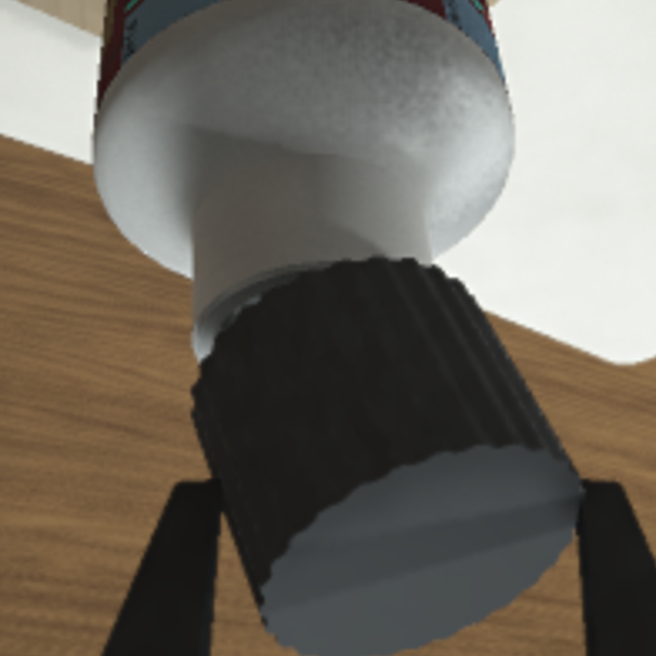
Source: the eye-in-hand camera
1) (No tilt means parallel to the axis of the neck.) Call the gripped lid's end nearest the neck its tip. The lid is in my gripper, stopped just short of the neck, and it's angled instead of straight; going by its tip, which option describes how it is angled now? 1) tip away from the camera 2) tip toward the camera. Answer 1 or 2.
1
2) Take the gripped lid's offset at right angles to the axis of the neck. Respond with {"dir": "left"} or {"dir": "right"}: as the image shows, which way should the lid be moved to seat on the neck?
{"dir": "left"}
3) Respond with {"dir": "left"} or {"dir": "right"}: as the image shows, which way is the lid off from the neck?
{"dir": "right"}
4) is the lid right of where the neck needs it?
yes
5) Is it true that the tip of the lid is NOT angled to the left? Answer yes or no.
no
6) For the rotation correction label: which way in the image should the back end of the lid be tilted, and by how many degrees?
Left, 15°
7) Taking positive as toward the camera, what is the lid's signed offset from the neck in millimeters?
+4.0 mm
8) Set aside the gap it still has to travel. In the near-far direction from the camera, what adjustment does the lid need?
Move it farther from the camera.
